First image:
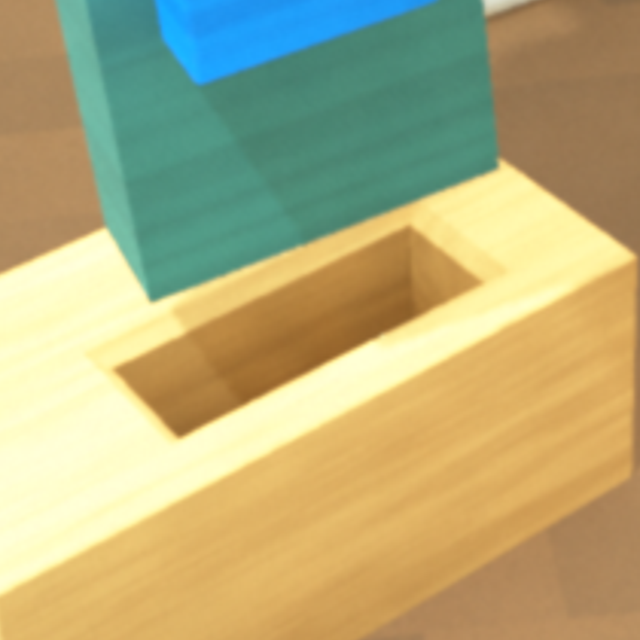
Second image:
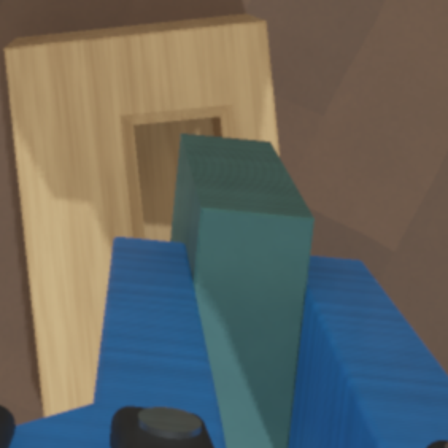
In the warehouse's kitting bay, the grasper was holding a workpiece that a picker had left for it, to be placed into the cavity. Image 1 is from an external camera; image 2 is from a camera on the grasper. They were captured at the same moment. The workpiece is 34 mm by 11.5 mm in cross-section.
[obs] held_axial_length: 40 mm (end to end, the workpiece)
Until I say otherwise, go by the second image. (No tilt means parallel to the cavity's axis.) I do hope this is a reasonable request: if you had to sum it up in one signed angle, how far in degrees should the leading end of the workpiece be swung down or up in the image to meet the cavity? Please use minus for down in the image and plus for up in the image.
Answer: -4°
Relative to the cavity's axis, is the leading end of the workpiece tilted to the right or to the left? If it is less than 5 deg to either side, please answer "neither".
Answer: neither
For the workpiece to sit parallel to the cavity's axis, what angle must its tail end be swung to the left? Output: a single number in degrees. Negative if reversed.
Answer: 0
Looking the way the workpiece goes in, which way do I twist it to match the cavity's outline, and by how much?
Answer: Counterclockwise, 11°
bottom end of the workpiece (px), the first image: (304, 202)
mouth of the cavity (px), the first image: (301, 310)
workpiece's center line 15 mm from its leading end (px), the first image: (283, 67)
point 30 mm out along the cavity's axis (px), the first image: (281, 41)
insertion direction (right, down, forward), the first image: [0.03, 0.87, 0.48]
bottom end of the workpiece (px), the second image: (212, 263)
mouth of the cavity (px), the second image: (189, 243)
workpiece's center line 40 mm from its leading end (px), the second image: (240, 371)
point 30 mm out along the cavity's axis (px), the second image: (204, 291)
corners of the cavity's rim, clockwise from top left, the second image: (133, 126), (221, 117), (245, 360), (158, 367)
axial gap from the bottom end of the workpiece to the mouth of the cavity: 14 mm
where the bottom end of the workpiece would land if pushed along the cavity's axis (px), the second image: (205, 242)
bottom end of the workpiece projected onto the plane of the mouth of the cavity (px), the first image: (312, 322)
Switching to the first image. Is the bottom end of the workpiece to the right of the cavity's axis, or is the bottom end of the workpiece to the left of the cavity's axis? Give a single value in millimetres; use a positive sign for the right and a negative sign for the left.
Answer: 1
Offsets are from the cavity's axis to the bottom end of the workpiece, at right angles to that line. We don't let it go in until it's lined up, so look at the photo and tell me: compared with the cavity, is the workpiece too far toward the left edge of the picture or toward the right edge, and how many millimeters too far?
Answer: Toward the right edge, 1 mm
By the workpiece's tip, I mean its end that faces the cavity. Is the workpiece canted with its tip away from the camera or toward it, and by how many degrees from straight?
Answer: Tip away from the camera, 2°
